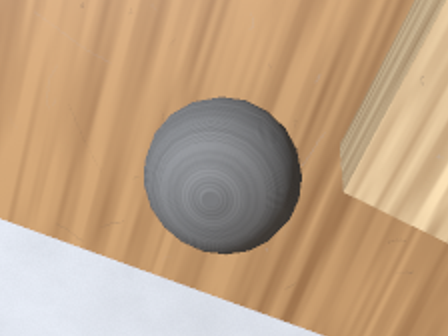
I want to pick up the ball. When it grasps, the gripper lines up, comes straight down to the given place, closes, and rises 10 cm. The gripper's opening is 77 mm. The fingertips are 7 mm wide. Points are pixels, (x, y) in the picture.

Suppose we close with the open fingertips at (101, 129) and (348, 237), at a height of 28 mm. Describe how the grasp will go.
It's held firmly, and lifts cleanly.
